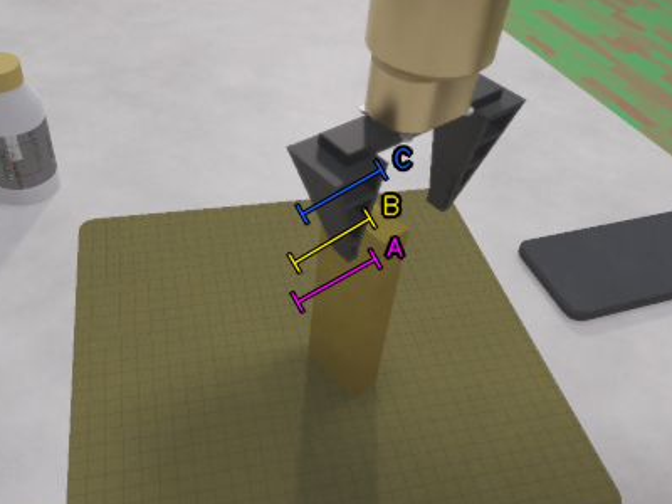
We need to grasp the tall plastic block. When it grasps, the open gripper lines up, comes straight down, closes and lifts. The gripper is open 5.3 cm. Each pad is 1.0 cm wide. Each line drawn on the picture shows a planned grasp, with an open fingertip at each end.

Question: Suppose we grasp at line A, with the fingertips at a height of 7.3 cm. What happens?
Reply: It's held firmly, and lifts cleanly.
